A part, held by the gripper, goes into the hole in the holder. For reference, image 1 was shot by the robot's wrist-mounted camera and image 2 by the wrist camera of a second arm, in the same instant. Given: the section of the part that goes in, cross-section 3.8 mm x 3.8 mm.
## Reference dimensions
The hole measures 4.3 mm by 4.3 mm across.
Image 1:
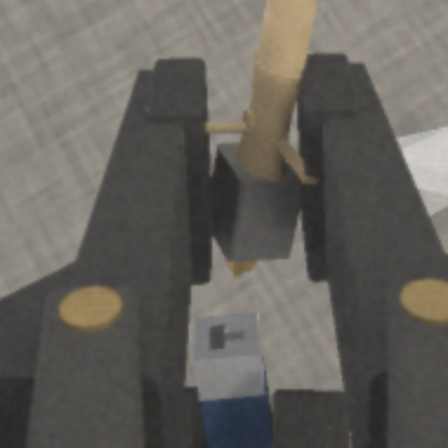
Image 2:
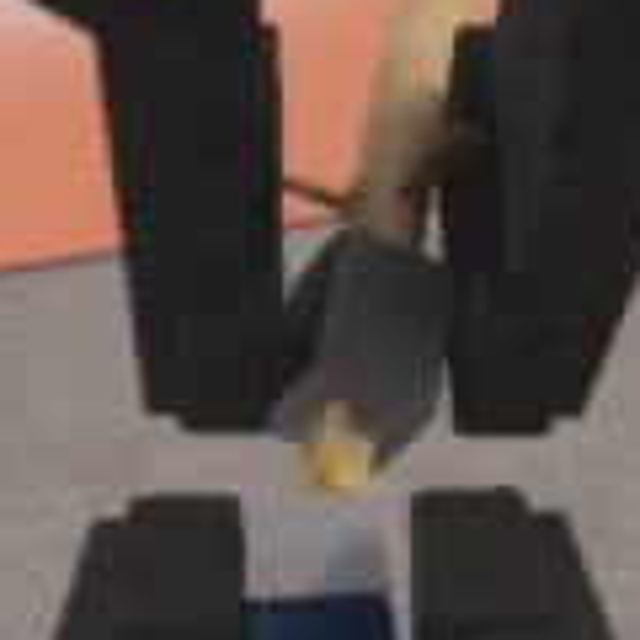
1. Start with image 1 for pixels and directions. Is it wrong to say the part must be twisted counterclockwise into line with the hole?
Yes
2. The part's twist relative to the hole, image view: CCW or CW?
CCW
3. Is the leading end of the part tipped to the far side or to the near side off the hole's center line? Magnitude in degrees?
0.1° to the near side
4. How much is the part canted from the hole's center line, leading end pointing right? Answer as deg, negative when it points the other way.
-17.2
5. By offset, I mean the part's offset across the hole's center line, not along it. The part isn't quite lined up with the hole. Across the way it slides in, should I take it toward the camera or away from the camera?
toward
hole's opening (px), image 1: [226, 335]
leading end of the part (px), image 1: [239, 270]
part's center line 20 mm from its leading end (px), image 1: [268, 121]
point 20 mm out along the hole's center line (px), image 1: [202, 186]
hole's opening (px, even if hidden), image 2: [304, 530]
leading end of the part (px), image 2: [331, 487]
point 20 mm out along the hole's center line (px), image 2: [269, 227]
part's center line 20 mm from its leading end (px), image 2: [388, 213]
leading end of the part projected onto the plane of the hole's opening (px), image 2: [341, 566]
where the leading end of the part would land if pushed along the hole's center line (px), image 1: [245, 305]
